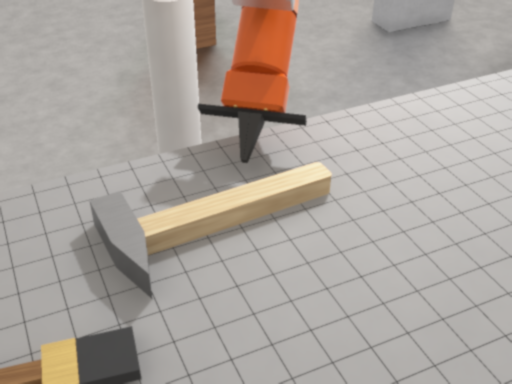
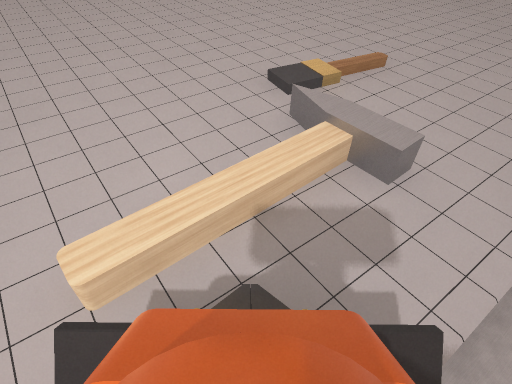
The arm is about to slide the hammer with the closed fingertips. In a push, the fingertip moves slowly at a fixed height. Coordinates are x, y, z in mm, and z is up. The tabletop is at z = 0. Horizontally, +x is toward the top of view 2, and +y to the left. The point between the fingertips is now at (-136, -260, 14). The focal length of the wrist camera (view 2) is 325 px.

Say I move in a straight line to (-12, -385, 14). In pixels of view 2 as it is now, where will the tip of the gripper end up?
(412, 152)

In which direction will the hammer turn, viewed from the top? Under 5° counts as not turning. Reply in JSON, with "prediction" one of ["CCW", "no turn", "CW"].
{"prediction": "CCW"}

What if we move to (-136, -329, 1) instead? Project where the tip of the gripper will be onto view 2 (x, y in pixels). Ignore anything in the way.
(381, 308)

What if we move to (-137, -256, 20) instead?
(242, 291)
